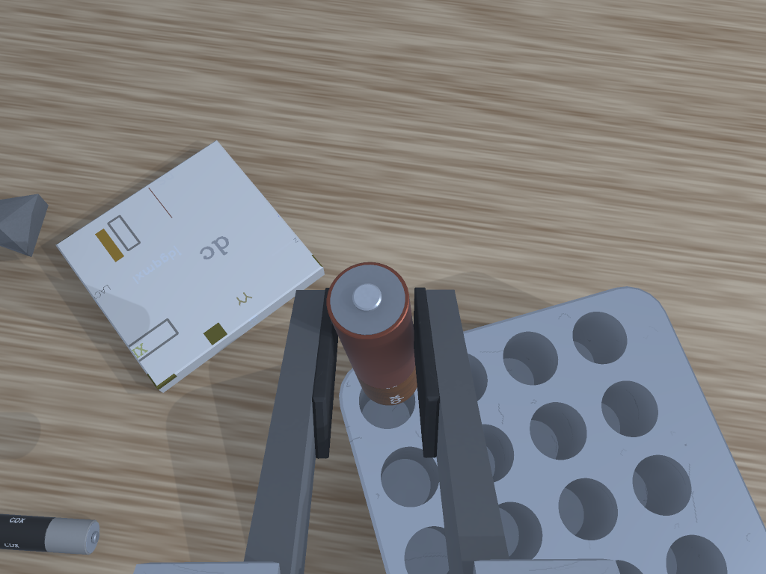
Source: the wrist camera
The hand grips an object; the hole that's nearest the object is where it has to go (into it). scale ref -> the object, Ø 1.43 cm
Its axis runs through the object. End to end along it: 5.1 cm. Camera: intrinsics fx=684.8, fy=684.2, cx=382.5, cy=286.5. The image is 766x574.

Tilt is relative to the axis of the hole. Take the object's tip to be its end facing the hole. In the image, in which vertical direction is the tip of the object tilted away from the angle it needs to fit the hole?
Down
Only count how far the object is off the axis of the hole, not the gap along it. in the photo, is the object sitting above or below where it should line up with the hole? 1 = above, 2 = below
2
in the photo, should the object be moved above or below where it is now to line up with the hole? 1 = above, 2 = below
1
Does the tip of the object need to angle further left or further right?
Further left
